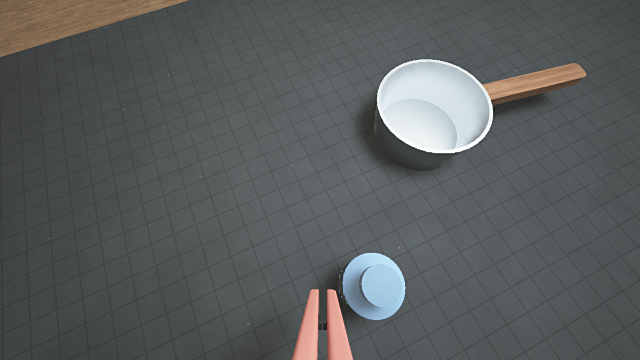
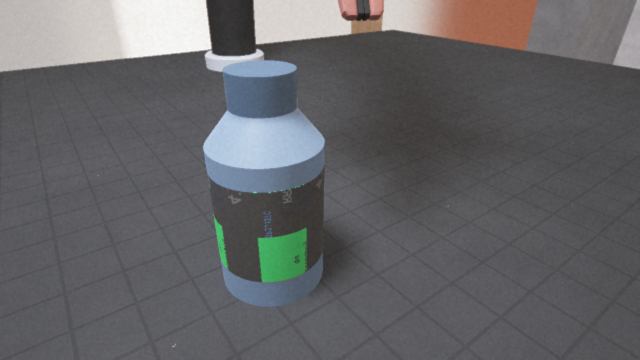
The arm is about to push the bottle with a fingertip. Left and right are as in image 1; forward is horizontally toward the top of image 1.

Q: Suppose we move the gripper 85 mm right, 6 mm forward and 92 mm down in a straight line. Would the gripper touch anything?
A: Yes
